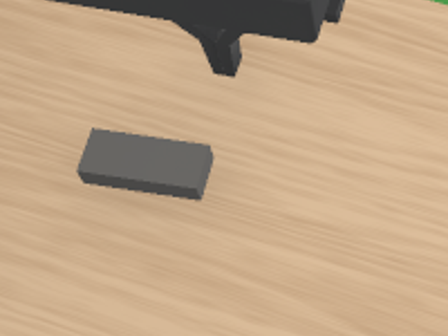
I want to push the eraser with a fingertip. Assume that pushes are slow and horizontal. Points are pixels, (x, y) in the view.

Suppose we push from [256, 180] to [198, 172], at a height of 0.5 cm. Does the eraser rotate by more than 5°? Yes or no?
No
